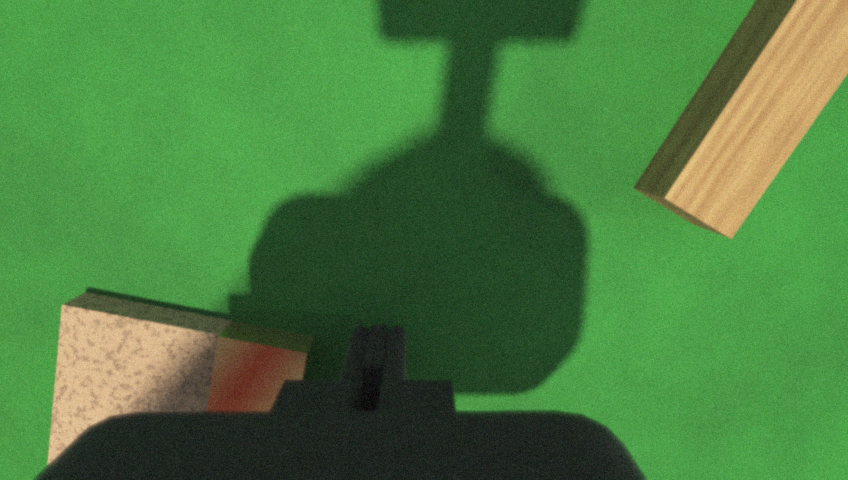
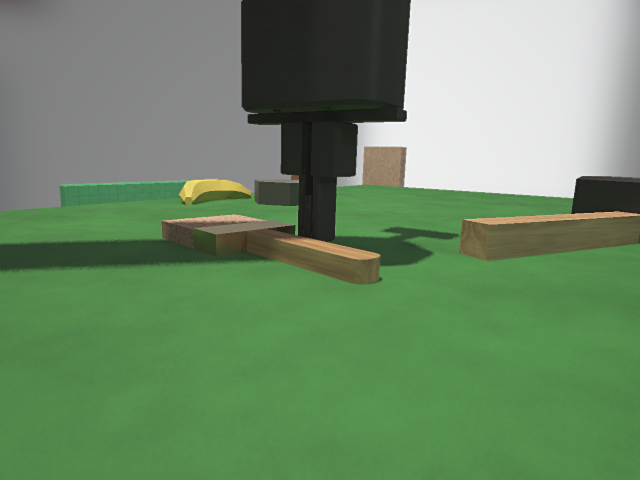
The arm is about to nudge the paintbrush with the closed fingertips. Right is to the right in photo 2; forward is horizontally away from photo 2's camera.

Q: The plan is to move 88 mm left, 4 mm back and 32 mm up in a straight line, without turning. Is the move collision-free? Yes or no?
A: No
